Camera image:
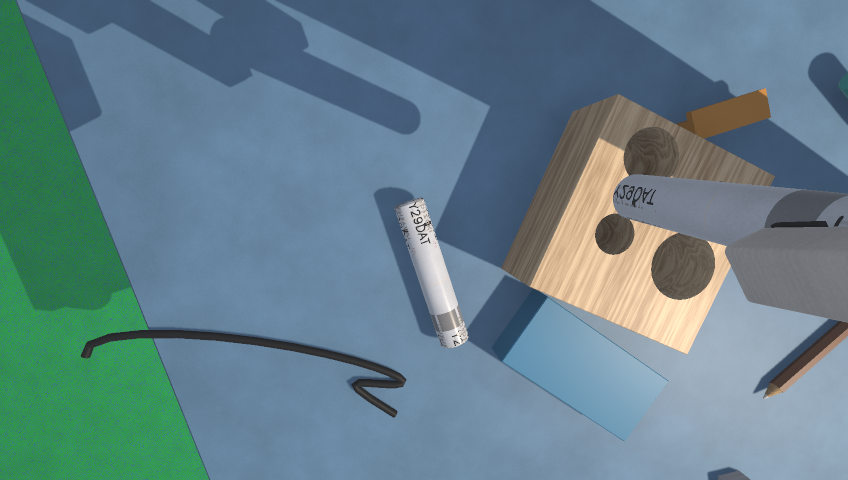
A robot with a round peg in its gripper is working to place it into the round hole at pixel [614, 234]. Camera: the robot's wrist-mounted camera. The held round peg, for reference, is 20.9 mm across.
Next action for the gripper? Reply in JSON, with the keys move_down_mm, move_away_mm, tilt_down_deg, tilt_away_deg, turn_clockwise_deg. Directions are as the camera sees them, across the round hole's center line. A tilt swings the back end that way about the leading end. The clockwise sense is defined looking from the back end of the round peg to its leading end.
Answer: {"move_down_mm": 20.6, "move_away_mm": 25.5, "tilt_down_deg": -5, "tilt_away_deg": 0, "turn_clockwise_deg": 0}

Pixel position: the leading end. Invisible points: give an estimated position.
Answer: (632, 196)

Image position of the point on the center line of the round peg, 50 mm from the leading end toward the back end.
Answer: (718, 212)

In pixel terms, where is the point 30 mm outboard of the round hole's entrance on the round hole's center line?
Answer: (647, 240)

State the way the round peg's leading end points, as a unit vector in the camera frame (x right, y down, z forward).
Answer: [-0.09, -0.20, 0.98]

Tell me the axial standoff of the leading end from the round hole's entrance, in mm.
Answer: 50.3 mm

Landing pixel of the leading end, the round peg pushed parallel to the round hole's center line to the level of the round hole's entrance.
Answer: (580, 194)

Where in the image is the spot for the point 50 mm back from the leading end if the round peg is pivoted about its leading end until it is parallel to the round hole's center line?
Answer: (721, 199)
